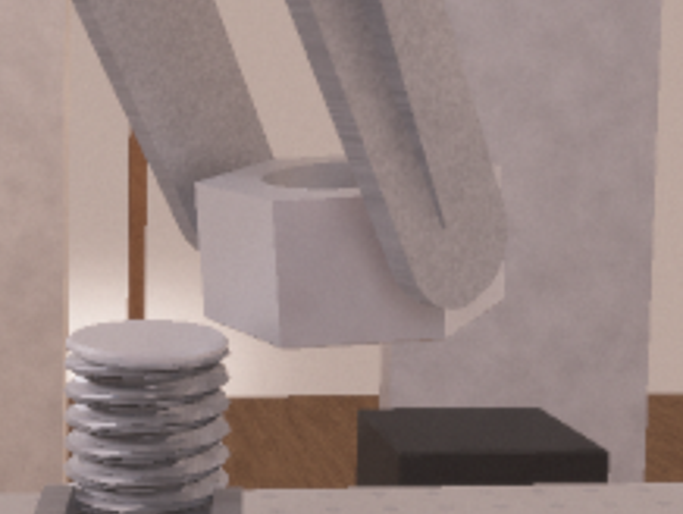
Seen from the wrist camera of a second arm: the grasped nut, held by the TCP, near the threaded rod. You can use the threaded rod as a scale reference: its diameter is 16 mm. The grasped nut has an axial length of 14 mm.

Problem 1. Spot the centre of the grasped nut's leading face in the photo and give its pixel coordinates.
(354, 310)
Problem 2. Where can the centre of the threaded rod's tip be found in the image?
(147, 335)
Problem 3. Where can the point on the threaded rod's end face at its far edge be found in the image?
(153, 319)
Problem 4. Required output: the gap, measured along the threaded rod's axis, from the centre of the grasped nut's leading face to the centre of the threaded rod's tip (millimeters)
1.6
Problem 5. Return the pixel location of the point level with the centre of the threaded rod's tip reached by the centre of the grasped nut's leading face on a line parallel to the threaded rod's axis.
(354, 326)
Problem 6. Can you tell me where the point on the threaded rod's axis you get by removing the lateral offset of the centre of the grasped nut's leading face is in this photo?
(147, 318)
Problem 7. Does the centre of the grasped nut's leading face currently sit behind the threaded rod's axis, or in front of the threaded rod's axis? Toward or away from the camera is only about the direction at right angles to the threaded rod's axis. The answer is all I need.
Behind
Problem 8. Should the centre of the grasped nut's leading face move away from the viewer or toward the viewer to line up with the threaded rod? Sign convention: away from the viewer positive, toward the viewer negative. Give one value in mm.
-5.4
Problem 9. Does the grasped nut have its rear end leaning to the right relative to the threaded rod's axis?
No
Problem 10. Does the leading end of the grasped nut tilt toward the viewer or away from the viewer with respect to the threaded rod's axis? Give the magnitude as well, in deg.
3° away
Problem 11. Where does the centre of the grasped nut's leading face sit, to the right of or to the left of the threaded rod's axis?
Right
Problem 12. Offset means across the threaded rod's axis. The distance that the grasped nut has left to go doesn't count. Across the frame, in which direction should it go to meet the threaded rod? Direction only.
left
